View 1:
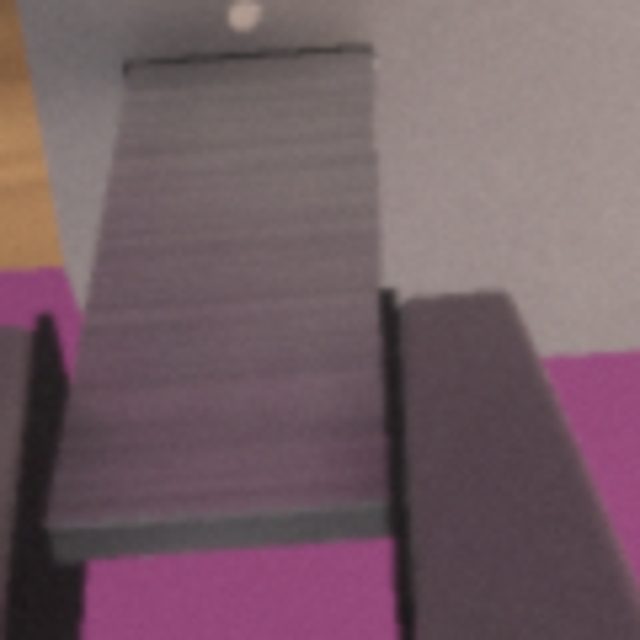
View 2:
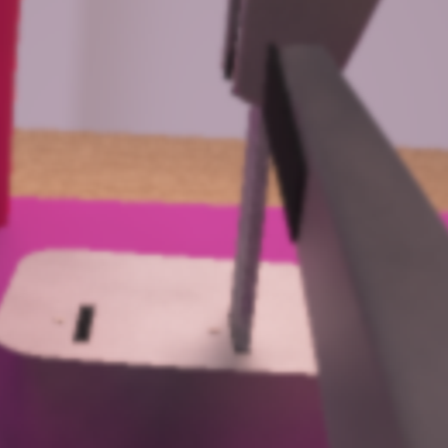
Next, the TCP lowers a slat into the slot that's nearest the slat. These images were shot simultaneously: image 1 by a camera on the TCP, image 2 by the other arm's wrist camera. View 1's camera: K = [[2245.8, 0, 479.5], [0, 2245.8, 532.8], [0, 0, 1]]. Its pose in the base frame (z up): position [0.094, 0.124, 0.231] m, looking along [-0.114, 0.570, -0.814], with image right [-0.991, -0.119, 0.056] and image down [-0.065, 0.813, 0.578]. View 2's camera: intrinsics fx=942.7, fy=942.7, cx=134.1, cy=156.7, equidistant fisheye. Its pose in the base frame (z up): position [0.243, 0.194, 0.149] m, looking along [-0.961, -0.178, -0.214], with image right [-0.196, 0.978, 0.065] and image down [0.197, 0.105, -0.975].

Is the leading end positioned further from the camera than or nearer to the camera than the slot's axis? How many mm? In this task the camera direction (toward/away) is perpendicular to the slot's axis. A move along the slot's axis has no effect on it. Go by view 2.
further, 0.2 mm

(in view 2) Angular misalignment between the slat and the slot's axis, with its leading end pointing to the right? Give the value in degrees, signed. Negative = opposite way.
0

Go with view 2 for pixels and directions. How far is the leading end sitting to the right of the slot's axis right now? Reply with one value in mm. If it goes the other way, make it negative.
0.0

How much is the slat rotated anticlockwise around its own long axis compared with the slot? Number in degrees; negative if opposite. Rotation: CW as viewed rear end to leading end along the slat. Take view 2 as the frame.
0

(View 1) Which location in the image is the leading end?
[253, 72]

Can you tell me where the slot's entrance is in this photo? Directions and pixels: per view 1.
[250, 71]

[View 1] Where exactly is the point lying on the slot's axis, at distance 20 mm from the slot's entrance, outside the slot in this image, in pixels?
[241, 207]

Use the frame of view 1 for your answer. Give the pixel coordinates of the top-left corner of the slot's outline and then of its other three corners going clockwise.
[121, 61], [373, 43], [377, 81], [127, 99]

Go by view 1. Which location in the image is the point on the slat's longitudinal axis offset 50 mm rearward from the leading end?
[223, 489]

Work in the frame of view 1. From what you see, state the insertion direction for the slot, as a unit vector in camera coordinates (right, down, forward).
[-0.06, -0.58, 0.81]

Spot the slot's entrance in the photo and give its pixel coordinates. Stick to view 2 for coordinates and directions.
[239, 333]

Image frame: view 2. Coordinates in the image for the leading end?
[238, 331]

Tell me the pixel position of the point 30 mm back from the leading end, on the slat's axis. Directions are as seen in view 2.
[256, 159]

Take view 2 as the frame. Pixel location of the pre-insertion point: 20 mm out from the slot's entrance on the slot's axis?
[250, 220]

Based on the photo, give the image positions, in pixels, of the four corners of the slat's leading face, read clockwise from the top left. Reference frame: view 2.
[229, 313], [241, 313], [249, 352], [235, 351]

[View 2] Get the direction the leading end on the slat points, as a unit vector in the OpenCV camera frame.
[-0.07, 0.97, 0.22]

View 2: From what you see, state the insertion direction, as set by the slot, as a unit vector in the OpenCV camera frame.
[-0.07, 0.97, 0.21]

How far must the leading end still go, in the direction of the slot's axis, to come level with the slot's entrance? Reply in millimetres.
0.2 mm

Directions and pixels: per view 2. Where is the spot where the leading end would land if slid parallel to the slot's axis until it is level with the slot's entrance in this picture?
[238, 332]

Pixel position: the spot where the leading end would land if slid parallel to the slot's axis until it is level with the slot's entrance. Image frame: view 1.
[253, 71]
